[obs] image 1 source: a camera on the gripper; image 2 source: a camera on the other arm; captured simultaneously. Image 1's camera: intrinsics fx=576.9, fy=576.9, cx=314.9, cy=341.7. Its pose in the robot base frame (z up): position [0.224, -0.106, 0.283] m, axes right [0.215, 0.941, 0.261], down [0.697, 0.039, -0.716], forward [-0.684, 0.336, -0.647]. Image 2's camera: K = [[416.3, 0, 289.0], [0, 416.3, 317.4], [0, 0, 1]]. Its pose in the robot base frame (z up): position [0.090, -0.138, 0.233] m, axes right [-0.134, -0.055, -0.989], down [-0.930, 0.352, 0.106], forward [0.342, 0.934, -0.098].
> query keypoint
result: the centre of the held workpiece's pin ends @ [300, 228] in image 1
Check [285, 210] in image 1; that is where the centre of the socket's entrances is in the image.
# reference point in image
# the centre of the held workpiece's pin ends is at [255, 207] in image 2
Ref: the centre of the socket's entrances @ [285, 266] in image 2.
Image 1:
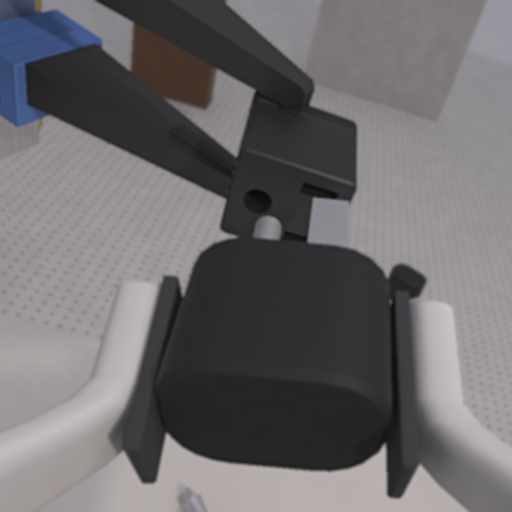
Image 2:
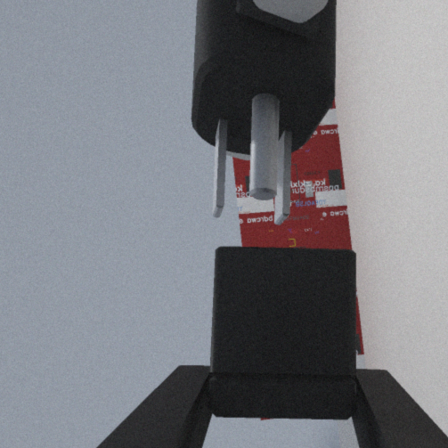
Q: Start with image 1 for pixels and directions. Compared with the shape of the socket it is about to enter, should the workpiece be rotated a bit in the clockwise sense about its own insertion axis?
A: Yes

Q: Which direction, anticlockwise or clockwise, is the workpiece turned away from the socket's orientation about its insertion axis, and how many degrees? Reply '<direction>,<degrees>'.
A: anticlockwise,16

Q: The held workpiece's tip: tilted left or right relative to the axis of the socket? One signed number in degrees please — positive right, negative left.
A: +1

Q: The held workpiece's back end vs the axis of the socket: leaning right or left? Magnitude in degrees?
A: Left, 1°

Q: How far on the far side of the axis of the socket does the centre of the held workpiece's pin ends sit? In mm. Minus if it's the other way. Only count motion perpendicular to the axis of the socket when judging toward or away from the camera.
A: -5

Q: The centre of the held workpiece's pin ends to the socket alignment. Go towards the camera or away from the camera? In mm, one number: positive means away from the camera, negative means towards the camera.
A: +5
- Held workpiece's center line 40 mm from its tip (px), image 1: [274, 407]
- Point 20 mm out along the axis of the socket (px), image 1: [276, 277]
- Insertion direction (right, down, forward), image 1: [0.05, -0.76, 0.65]
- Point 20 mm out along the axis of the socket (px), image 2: [288, 159]
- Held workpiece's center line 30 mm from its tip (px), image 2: [260, 56]
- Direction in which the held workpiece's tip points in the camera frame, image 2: [-0.02, 0.99, -0.10]
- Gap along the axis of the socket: 11 mm
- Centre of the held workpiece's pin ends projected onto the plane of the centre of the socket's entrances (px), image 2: [253, 268]
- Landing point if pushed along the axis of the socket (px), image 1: [304, 191]

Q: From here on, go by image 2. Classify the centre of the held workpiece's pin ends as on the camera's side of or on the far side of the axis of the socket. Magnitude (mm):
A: Far side, 2 mm

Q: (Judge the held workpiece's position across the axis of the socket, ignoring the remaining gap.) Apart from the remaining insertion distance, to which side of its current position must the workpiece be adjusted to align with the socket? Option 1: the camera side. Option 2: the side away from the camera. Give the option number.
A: 1
